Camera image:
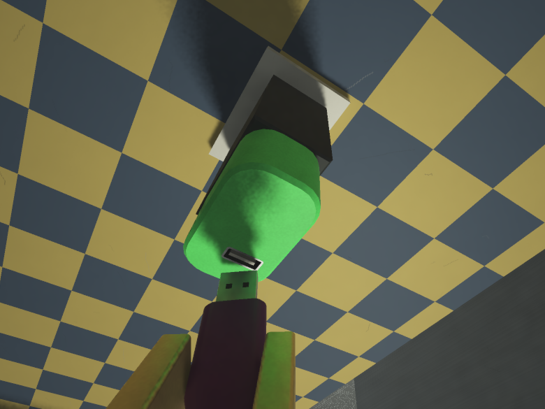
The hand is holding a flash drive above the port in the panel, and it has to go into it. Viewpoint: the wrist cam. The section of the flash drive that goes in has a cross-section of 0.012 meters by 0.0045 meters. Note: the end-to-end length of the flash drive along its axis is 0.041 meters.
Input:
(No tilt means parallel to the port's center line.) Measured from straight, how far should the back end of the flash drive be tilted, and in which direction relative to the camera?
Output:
3°, away from the camera

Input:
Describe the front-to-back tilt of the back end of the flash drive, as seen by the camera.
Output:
Leaning toward the camera

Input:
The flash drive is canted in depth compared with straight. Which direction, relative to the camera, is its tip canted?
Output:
Away from the camera

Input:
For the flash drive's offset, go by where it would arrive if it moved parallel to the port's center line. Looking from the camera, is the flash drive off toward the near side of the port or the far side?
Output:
Far side

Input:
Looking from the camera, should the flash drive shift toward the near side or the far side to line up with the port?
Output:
Near side

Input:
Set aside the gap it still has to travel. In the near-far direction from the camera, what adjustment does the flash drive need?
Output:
Move it nearer the camera.

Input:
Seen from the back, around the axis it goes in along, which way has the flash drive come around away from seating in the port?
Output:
Counterclockwise

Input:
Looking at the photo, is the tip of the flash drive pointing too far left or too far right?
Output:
It's pointing too far left.

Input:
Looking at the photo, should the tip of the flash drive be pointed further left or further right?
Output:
It should be pointed further right.
